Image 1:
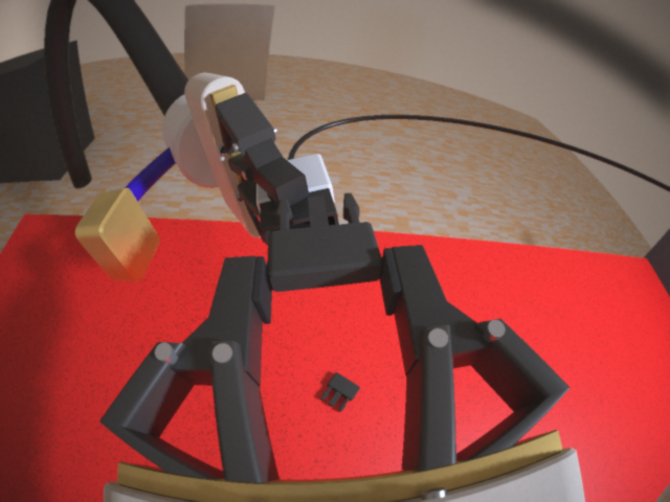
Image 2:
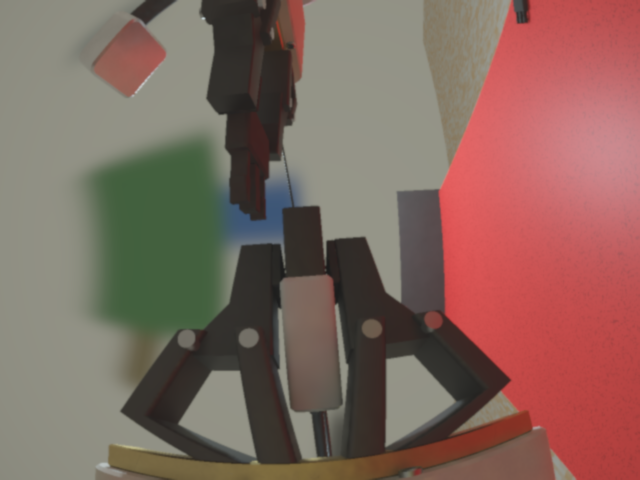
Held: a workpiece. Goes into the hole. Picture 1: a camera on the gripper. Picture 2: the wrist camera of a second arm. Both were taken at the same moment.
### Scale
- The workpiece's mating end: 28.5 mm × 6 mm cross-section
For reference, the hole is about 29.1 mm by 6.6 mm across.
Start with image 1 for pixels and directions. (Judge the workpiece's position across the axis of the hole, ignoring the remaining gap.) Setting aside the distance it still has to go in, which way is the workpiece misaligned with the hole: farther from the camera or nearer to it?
Nearer
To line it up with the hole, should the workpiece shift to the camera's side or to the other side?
the other side
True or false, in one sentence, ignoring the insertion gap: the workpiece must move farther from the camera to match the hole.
True, it must move farther from the camera.
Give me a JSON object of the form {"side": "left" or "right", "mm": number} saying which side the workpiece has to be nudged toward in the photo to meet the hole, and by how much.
{"side": "left", "mm": 8.0}
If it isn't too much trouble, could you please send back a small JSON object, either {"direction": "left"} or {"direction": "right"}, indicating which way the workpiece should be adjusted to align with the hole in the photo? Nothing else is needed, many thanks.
{"direction": "left"}
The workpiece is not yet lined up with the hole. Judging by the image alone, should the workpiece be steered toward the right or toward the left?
Toward the left
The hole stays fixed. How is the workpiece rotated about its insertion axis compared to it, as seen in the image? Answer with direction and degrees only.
clockwise 5 degrees
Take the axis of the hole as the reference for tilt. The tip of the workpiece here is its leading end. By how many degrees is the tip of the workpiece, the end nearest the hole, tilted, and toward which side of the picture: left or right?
4° to the right
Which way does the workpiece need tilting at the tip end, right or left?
Left
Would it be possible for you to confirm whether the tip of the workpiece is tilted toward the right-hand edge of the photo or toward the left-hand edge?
It is tilted toward the right-hand edge.
